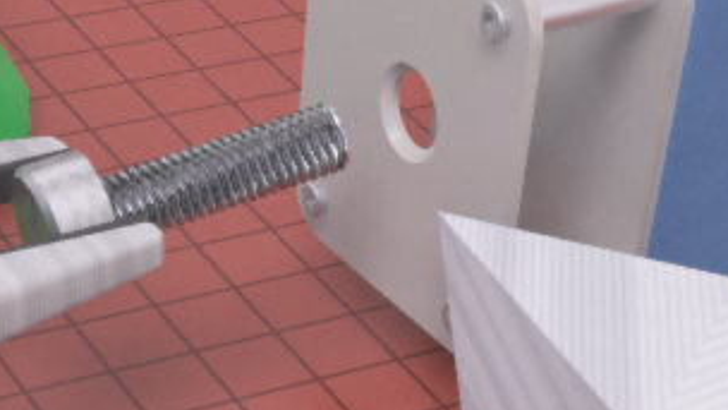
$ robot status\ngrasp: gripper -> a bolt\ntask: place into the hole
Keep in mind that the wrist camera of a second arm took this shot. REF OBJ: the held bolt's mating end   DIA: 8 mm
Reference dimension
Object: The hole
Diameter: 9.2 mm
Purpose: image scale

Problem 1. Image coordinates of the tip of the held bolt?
[334, 136]
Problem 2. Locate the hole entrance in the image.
[408, 113]
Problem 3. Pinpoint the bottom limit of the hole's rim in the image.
[417, 153]
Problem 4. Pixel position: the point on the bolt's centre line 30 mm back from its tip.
[93, 218]
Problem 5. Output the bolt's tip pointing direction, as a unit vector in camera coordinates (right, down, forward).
[0.89, -0.37, 0.28]
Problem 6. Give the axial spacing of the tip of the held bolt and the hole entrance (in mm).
10.0 mm
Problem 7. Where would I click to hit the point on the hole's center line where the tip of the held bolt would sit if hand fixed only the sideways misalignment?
[336, 131]
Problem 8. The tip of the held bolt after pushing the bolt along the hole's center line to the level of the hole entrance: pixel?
[406, 117]
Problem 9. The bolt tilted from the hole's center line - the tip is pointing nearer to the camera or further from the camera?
nearer
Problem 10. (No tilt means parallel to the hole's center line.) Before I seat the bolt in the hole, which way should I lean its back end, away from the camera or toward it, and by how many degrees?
Toward the camera, by 9 degrees.
